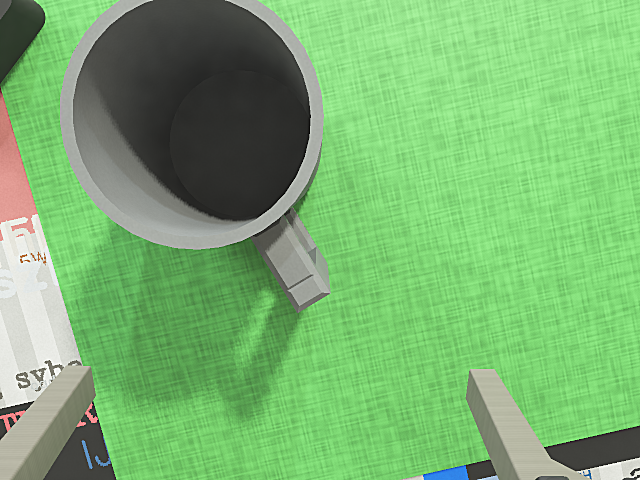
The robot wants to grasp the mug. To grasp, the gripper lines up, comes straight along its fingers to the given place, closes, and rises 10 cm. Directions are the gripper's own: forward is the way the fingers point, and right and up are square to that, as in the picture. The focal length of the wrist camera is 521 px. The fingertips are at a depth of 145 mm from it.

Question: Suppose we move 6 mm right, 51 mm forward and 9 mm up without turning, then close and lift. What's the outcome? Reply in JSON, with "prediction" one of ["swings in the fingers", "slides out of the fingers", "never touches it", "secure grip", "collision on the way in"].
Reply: {"prediction": "secure grip"}
